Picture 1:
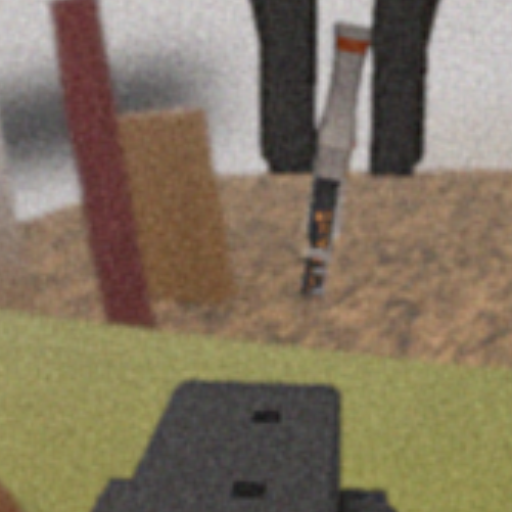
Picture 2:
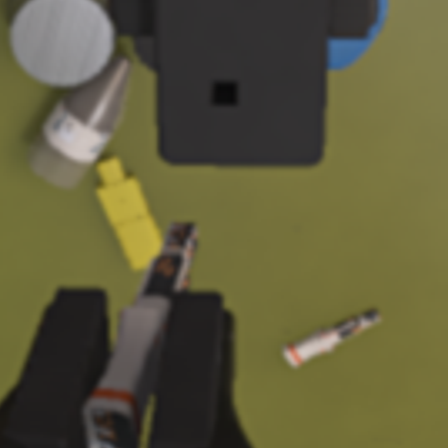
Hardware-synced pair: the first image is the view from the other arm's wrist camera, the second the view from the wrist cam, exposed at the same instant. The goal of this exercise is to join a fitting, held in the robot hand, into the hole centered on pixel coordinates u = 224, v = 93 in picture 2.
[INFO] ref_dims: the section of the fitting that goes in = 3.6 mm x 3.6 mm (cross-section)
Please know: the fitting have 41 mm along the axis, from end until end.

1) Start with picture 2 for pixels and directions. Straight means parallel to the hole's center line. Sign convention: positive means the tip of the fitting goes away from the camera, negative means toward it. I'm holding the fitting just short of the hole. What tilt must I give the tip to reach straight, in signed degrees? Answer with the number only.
5
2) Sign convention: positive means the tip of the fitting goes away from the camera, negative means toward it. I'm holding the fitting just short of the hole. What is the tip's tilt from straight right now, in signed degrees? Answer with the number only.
-5
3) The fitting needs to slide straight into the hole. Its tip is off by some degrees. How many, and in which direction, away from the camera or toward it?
5 degrees, toward the camera.
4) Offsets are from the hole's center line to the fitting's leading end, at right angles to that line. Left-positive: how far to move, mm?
-3 mm
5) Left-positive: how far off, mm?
3 mm
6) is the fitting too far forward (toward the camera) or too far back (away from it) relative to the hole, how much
too far back, 17 mm
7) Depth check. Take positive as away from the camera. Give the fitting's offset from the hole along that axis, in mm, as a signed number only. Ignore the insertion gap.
+17
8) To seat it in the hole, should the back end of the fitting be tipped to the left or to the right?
right
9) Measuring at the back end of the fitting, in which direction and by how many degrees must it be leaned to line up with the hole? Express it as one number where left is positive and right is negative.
-7°
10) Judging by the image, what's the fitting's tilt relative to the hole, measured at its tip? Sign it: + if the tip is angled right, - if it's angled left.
7°
